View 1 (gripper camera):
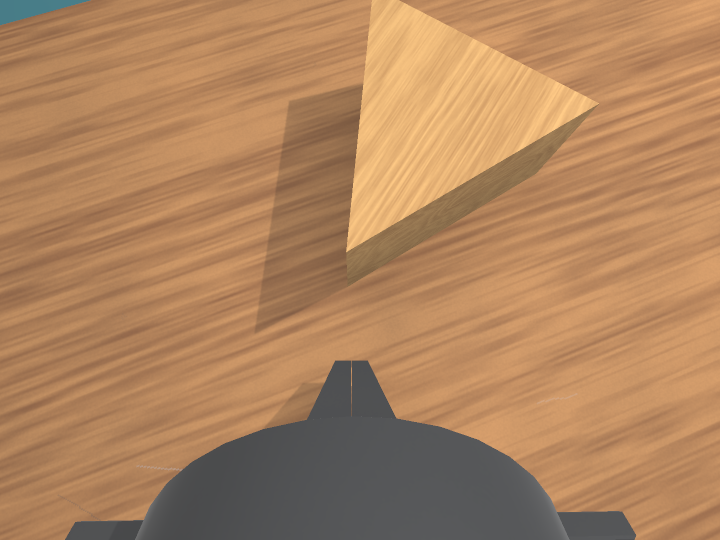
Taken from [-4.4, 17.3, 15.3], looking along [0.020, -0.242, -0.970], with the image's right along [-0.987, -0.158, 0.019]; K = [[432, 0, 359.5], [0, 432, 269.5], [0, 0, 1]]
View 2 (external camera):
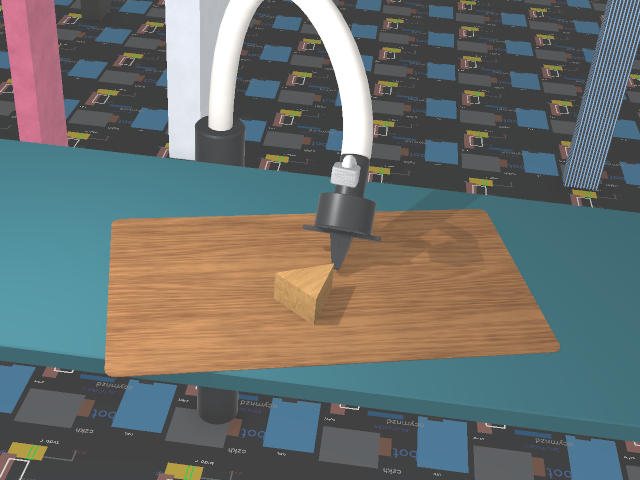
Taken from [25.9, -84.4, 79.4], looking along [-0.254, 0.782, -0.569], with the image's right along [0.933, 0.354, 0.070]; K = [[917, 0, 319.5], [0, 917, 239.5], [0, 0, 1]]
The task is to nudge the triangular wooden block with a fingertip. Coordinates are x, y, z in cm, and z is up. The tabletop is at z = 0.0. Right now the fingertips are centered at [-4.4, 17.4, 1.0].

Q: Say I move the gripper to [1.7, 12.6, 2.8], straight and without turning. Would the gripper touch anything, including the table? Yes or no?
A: No

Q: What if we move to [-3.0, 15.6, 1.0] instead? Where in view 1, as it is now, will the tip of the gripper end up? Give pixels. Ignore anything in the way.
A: [319, 319]

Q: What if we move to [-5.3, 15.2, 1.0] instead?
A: [388, 317]

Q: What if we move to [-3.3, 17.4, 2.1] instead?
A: [313, 373]
